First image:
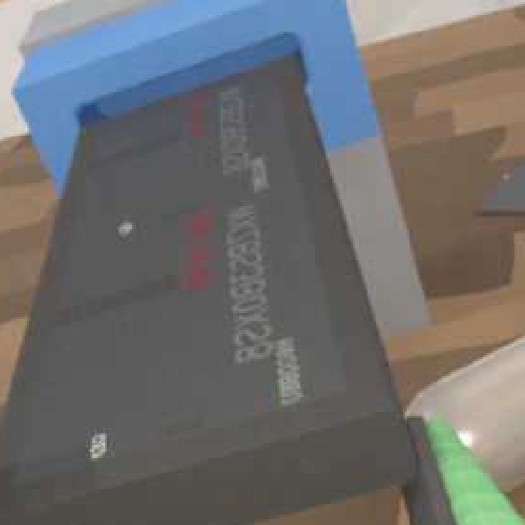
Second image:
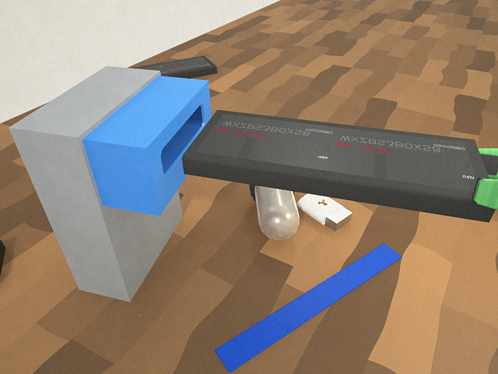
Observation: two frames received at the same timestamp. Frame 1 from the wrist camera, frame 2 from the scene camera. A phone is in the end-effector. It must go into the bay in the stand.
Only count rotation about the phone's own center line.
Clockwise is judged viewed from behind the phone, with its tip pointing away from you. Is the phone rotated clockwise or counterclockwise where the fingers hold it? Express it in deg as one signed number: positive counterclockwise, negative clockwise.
19
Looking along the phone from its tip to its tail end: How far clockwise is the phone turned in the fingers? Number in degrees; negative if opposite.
19
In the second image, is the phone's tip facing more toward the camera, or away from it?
Away
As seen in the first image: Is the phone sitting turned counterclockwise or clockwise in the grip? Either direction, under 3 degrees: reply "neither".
Counterclockwise
